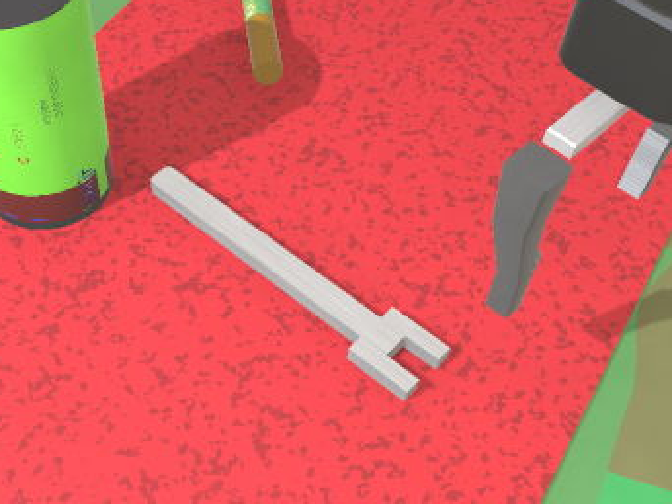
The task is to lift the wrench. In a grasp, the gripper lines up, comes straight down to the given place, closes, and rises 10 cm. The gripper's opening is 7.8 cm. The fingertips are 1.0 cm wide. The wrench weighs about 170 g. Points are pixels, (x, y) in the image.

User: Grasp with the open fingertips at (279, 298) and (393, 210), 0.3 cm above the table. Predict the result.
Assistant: It's held firmly, and lifts cleanly.
